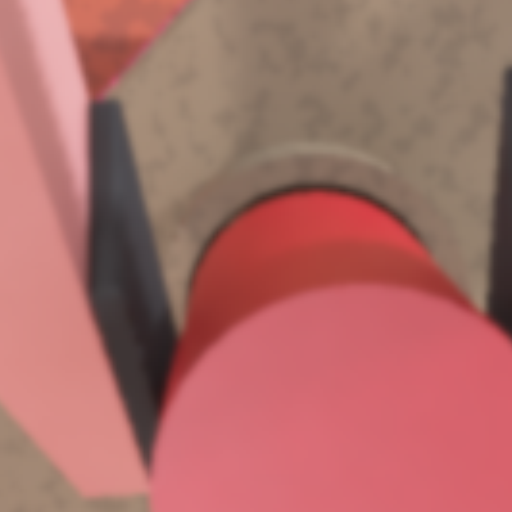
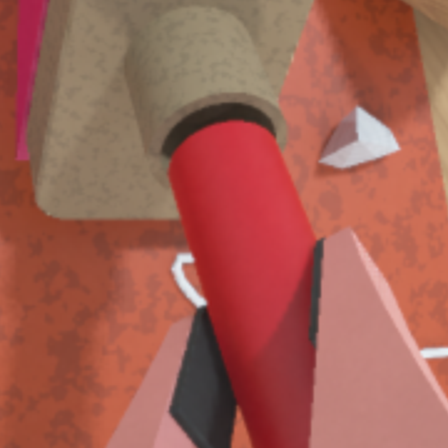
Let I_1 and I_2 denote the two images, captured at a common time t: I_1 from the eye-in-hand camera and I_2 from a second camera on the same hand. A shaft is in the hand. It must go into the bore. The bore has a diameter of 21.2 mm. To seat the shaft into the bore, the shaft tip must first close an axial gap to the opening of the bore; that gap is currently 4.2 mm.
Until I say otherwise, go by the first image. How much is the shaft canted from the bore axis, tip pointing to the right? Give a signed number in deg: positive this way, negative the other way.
0.0

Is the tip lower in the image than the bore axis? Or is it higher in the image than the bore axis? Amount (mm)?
Lower, 0.1 mm
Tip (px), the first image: [313, 321]
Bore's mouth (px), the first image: [313, 314]
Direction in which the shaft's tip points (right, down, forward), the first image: [0.05, -0.26, 0.96]
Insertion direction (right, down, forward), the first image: [0.05, -0.26, 0.97]
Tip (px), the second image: [224, 164]
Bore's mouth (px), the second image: [218, 147]
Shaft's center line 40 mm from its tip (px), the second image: [290, 349]
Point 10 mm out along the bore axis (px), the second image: [232, 187]
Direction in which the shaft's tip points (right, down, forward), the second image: [-0.32, -0.64, 0.70]
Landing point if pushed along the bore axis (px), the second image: [218, 148]
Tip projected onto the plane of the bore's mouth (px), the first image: [311, 315]
